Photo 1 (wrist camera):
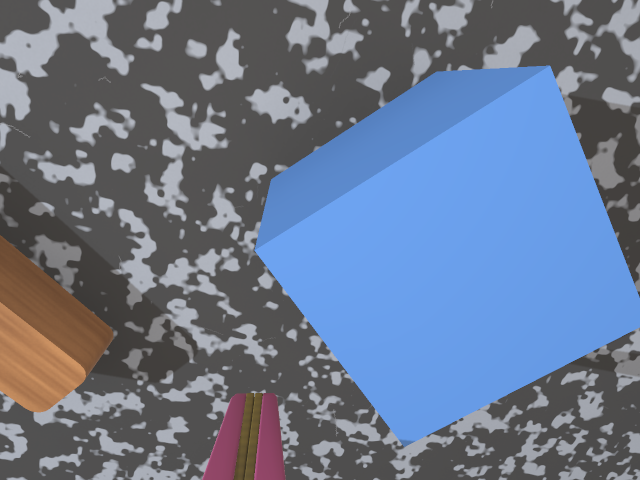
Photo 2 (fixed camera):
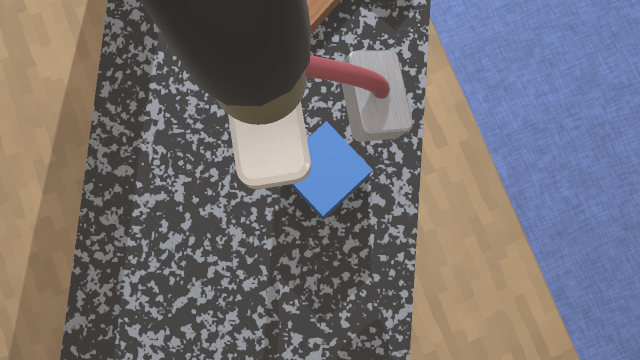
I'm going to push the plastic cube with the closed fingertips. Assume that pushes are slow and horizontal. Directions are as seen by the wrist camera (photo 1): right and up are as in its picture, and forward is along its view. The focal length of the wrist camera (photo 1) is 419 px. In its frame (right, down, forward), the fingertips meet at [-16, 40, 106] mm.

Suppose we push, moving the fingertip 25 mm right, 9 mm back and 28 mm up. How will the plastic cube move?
It slides, and turns clockwise by about 10° (seen from above).

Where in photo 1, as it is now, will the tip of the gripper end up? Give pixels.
[358, 291]

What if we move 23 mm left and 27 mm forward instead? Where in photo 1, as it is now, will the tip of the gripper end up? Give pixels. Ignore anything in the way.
[195, 366]

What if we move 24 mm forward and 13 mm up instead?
[267, 328]

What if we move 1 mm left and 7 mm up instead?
[250, 372]
